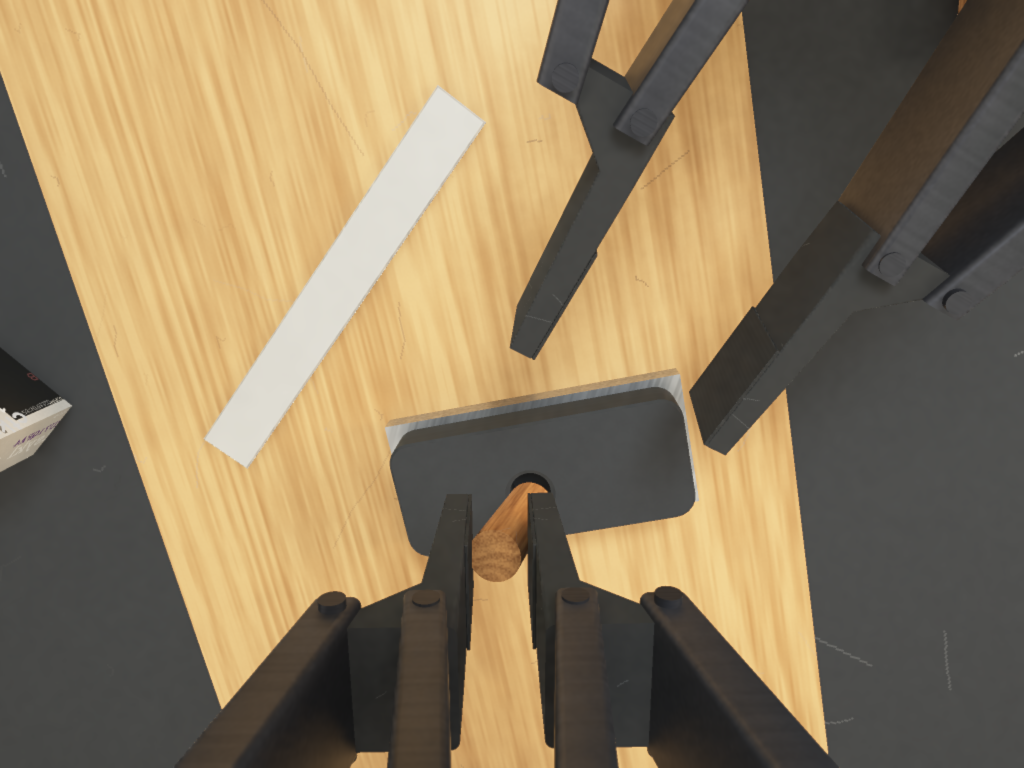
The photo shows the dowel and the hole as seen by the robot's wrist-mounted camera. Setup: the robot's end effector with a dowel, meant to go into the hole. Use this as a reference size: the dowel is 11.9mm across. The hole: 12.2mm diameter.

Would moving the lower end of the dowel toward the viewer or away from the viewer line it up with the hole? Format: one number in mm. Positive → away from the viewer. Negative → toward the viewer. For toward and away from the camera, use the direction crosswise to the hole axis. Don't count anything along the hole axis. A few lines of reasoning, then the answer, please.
Tip at x=530, y=503, hole at x=530, y=493
Gap along the axis ≈ 19.1 mm
Pushed straight in, it lands at x=531, y=477
Its miss has a component of 16.8 px toward the viewer
Scale that way ≈ 3.15 px/mm
Offset = 16.8 / 3.15 = 5.3 mm
=> 5.3
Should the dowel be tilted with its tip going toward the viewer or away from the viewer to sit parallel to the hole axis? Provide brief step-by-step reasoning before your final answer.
Tip at x=530, y=503
30 mm back along its center line: x=504, y=540
If it were straight, that would be at x=526, y=557
The difference has a component of 13.2 px toward the viewer
At about 3.92 px/mm, that's 13.2 / 3.92 = 3.4 mm
Its tail end leans asin(3.4 / 30) = 7° that way, so its tip points away from the viewer
=> toward
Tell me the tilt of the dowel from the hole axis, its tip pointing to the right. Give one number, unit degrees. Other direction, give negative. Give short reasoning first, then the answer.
Tip at x=530, y=503
30 mm back along its center line: x=504, y=540
If it were straight, that would be at x=526, y=557
The difference has a component of 22.8 px to the left
At about 4.31 px/mm, that's 22.8 / 4.31 = 5.3 mm
Its tail end leans asin(5.3 / 30) = 10° that way, so its tip points to the right
=> 10
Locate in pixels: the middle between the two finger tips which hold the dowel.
x=500, y=540
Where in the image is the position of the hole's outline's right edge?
x=550, y=495
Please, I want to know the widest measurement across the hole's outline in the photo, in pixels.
41 px
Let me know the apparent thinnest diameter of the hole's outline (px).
38 px
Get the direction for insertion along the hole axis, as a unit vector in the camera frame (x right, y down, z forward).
[0.05, -0.26, 0.96]
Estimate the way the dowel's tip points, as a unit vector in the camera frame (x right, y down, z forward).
[0.22, -0.13, 0.97]
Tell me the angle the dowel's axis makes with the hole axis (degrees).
12°
